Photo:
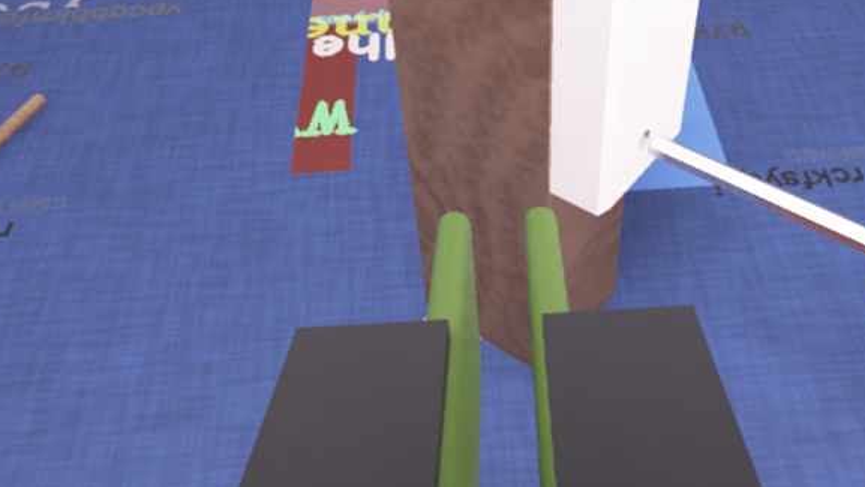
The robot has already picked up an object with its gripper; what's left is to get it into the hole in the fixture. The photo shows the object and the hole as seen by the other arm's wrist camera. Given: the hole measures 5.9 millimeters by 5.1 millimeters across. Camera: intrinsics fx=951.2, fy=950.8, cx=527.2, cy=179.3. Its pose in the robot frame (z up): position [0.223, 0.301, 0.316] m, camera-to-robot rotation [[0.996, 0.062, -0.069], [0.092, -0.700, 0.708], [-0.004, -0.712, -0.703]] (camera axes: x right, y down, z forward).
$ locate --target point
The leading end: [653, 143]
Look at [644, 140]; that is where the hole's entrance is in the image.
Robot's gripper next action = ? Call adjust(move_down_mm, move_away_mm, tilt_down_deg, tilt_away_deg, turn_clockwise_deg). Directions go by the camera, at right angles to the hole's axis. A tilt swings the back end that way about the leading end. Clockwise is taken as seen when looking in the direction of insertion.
adjust(0.0, 0.0, 0, 0, 0)
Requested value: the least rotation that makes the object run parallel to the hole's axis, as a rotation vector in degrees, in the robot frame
[0, 0, 0]
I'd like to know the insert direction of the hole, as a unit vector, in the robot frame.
[-0.86, 0.50, 0.00]
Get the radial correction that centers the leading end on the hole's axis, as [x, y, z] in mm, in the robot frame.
[0.0, 0.0, -0.1]
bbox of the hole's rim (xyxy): [637, 129, 650, 151]
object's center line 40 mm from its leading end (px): [824, 221]
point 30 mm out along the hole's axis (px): [768, 196]
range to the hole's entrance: 21.2 cm
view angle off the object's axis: 71°
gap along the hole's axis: 2.2 mm
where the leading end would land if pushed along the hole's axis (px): [644, 139]
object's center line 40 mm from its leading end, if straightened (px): [824, 221]
